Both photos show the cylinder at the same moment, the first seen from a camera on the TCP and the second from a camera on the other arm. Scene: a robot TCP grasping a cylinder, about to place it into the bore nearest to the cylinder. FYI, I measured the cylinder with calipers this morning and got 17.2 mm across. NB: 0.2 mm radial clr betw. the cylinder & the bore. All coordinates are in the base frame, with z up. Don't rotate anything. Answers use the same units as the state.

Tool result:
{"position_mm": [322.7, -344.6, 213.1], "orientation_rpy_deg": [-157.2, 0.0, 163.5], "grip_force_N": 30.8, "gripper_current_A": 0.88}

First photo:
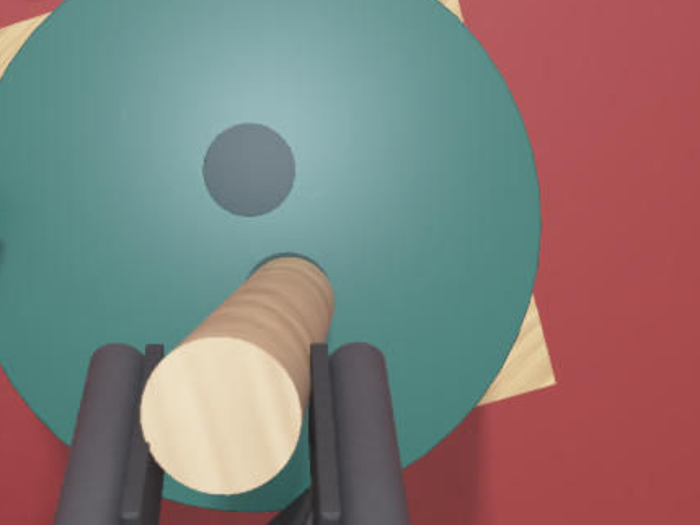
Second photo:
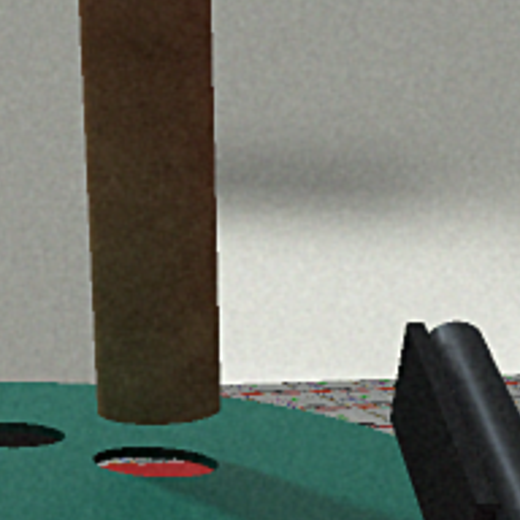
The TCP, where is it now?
[322.7, -344.6, 213.1]
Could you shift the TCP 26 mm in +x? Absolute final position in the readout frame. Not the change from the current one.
[348.7, -344.6, 213.1]
